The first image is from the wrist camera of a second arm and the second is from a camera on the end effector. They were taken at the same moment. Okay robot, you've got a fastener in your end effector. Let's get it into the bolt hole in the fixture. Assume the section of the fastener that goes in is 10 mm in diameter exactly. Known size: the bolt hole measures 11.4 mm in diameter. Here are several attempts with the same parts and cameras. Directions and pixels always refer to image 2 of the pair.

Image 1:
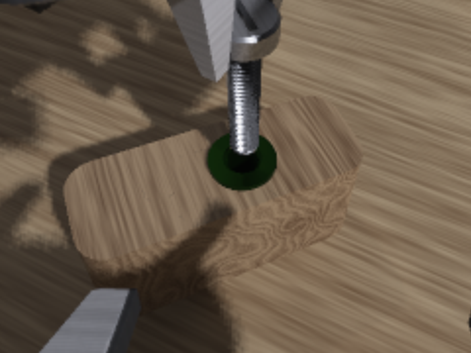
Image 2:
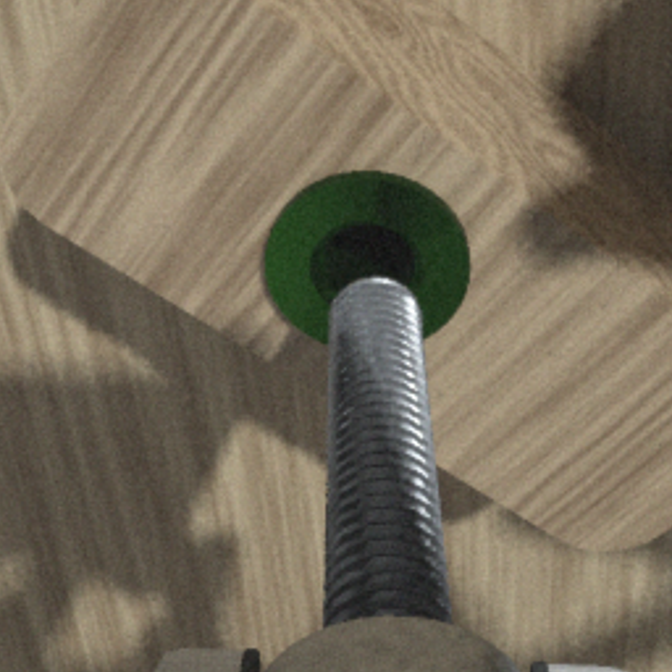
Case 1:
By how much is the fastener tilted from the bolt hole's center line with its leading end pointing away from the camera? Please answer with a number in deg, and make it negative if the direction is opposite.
1
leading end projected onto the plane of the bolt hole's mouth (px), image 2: (378, 260)
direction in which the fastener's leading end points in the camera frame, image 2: [0.00, -0.49, 0.87]

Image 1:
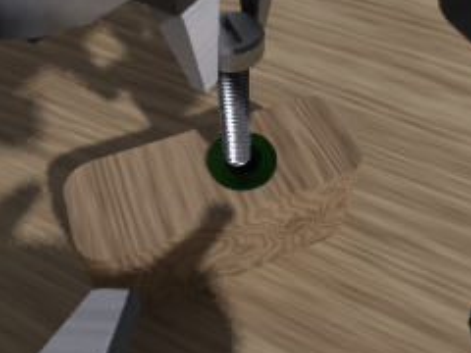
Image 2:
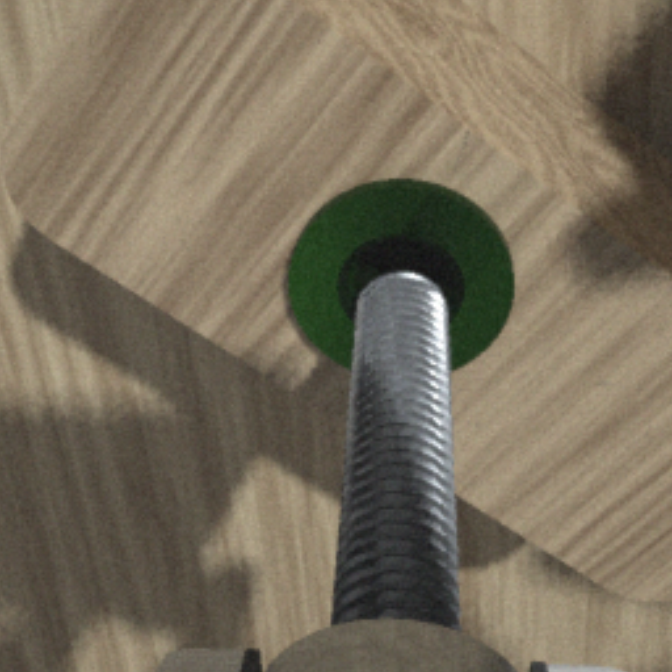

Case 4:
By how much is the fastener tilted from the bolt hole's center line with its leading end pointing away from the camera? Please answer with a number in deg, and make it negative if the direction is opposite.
-2
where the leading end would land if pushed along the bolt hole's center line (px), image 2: (402, 306)
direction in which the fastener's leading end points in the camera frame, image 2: [0.06, -0.50, 0.86]

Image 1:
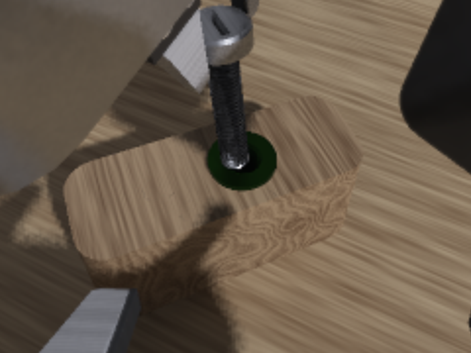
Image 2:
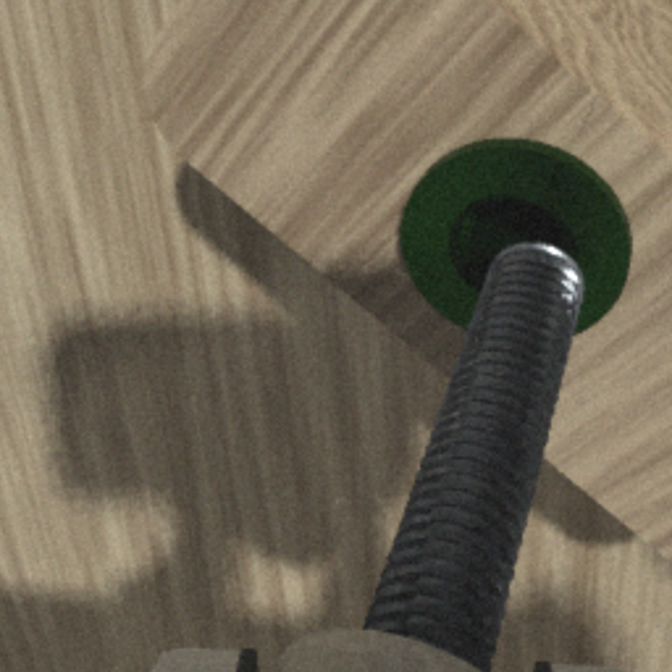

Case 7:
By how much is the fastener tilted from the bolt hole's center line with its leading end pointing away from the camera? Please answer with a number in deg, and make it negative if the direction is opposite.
-6
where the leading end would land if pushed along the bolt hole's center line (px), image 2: (541, 264)
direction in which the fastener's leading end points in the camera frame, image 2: [0.32, -0.58, 0.75]

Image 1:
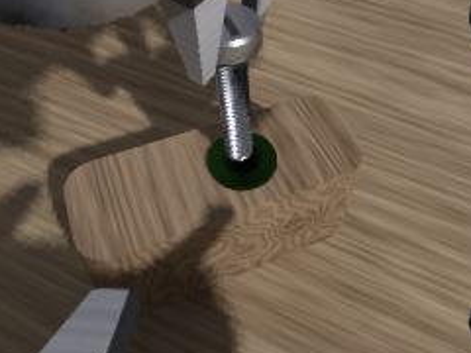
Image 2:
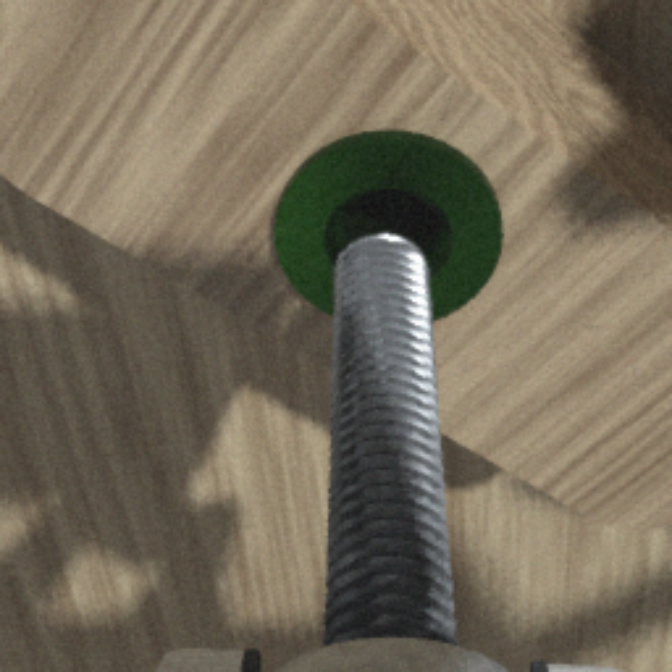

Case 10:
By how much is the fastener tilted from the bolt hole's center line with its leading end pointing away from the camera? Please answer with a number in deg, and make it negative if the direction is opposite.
-3
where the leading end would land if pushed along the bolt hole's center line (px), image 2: (382, 254)
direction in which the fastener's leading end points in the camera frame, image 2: [0.01, -0.60, 0.80]
